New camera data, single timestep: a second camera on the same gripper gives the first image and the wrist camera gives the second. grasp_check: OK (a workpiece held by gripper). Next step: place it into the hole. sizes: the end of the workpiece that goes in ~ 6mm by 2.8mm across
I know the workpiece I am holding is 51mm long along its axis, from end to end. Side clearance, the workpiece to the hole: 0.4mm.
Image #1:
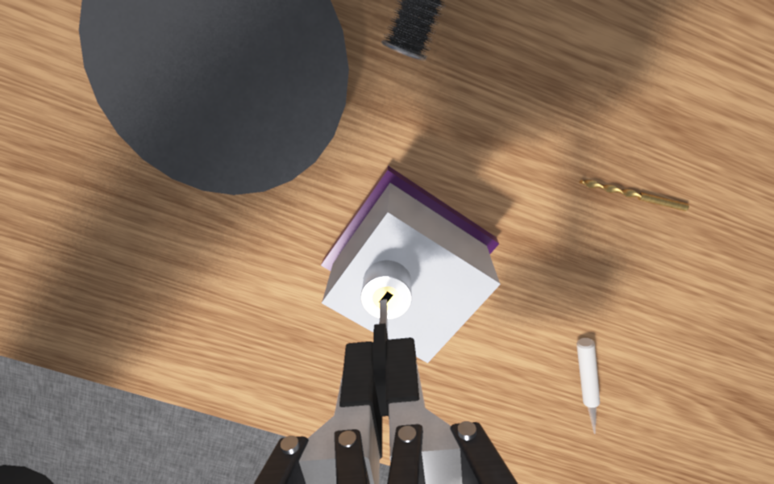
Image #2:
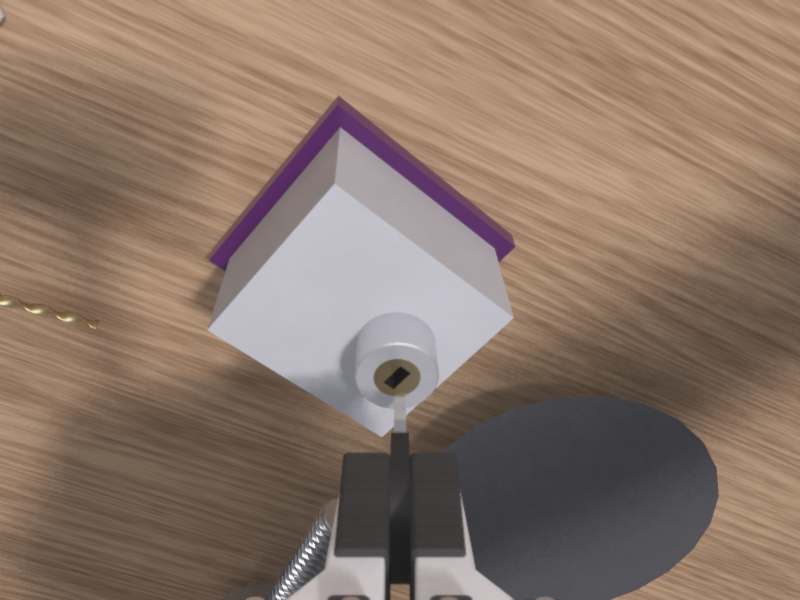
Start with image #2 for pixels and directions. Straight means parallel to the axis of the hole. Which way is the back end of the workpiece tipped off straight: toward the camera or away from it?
The back end is tipped toward the camera.
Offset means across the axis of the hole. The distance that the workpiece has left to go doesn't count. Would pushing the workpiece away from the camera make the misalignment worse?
Yes
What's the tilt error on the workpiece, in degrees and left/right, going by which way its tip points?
2° right
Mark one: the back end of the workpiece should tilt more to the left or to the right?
right
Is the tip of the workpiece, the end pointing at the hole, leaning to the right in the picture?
Yes
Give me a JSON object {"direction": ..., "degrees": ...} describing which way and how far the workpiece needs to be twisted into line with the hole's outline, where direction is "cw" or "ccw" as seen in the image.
{"direction": "cw", "degrees": 41}
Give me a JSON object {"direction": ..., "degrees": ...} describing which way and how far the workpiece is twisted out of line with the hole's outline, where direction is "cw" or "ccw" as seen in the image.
{"direction": "ccw", "degrees": 41}
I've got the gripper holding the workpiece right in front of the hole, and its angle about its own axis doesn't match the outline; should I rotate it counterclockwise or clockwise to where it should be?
Rotate it 41° clockwise.
